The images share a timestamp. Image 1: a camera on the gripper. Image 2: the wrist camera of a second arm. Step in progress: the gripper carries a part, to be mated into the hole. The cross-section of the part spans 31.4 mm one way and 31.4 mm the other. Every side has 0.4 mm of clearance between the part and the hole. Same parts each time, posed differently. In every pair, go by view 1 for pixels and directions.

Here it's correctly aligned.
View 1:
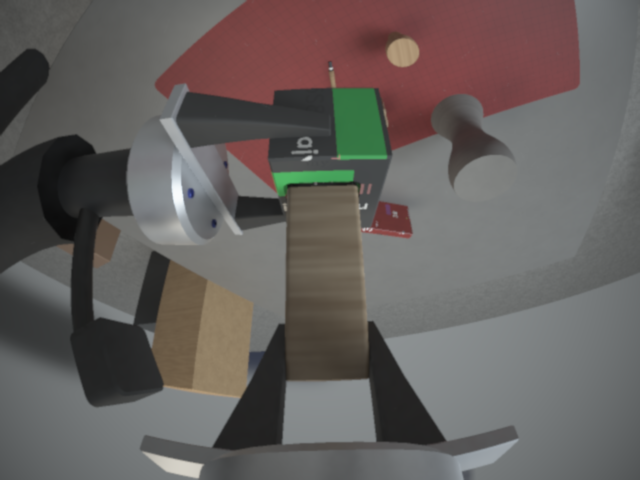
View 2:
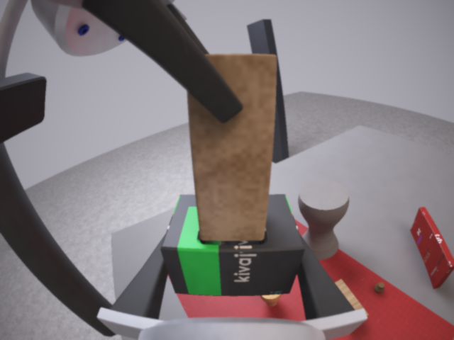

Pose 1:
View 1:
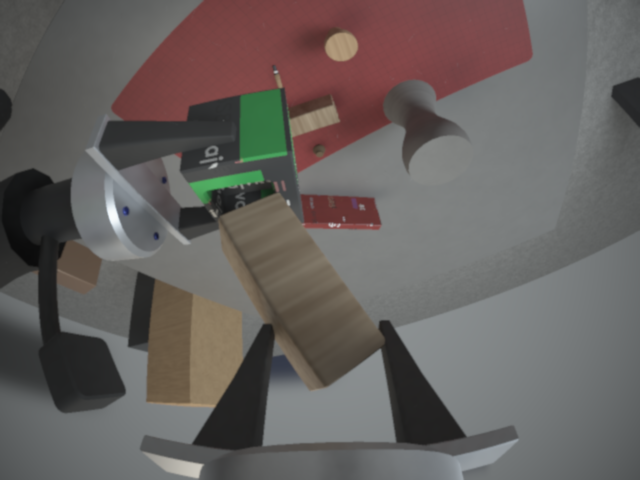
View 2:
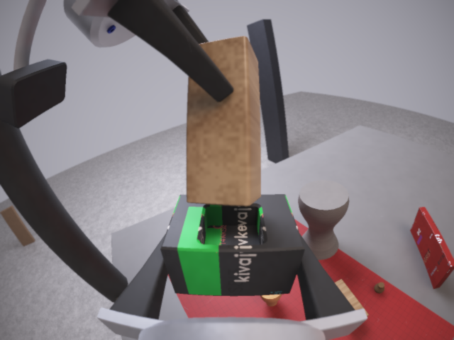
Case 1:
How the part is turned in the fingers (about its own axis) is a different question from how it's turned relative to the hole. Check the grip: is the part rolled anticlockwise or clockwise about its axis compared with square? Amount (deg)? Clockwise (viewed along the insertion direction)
17° clockwise
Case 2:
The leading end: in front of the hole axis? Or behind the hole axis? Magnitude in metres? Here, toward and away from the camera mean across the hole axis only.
0.0034 m in front
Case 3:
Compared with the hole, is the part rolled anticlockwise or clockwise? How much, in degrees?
17° clockwise
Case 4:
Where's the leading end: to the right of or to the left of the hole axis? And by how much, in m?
0.0017 m right
